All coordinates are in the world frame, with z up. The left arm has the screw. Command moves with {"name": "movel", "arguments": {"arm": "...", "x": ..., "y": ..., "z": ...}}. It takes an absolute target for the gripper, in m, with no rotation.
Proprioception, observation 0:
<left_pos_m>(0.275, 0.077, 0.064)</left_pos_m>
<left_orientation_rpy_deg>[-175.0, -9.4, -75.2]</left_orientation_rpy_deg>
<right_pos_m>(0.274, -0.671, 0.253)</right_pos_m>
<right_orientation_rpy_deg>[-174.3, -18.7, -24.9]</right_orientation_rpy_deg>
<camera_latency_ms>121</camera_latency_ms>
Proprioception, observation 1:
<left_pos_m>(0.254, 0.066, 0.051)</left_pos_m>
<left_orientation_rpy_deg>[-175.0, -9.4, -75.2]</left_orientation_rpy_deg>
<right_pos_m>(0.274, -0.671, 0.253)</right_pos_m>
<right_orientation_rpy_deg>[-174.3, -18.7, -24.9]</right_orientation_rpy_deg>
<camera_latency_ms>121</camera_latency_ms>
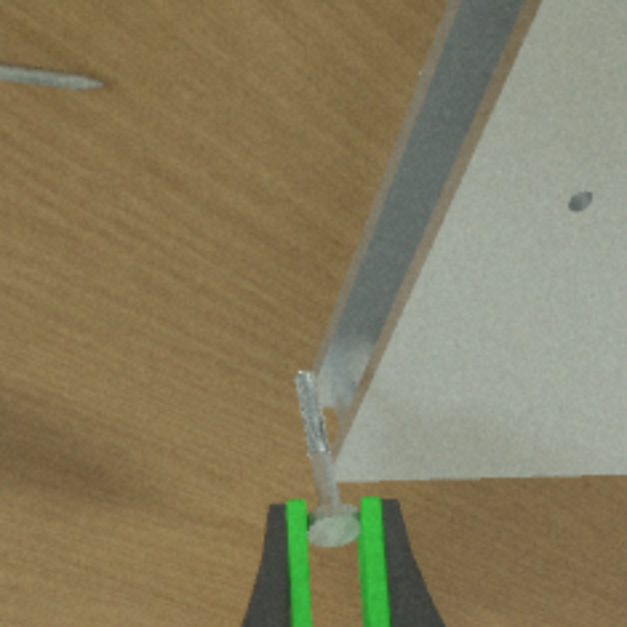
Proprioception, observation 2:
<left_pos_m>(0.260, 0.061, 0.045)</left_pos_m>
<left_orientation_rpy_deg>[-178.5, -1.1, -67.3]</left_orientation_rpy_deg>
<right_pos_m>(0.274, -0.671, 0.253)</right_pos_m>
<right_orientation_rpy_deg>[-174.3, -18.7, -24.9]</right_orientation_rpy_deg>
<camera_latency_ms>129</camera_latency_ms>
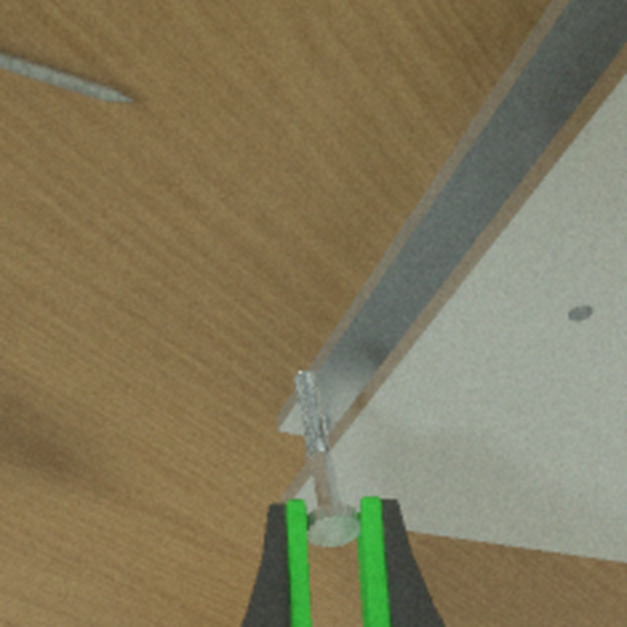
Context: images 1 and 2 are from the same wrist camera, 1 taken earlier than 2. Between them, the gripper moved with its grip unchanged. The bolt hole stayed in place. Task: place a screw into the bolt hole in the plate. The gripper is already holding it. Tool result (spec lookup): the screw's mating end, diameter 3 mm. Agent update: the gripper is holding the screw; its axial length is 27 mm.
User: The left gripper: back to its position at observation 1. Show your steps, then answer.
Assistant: Now at (0.260, 0.061, 0.045)
Move by (-0.006, 0.005, 0.006)
x: 0.260 - 0.006 = 0.254
y: 0.061 + 0.005 = 0.066
z: 0.045 + 0.006 = 0.051
Final answer: {"name": "movel", "arguments": {"arm": "left", "x": 0.254, "y": 0.066, "z": 0.051}}
